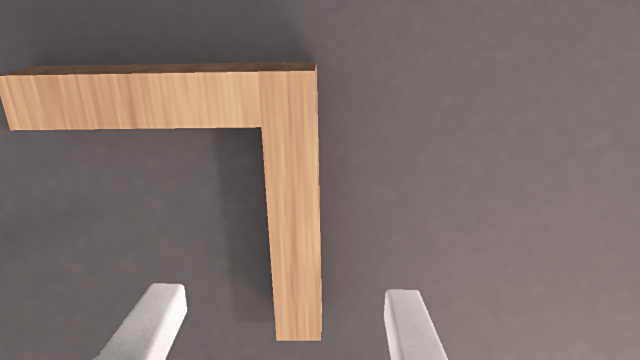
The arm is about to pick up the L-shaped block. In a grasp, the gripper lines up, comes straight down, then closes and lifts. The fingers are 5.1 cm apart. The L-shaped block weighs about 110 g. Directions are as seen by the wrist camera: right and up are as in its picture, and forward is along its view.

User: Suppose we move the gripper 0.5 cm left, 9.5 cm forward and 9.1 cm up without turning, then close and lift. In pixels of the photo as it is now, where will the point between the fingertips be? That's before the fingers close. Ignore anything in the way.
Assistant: [289, 50]

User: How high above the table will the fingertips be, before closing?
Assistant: 1.3 cm

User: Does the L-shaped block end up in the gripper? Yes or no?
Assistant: No

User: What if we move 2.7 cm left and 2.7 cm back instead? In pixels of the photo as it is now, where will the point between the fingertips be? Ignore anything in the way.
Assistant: [136, 339]

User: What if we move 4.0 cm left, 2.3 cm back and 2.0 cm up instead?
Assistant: [79, 234]

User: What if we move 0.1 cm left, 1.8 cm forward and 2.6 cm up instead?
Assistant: [285, 197]
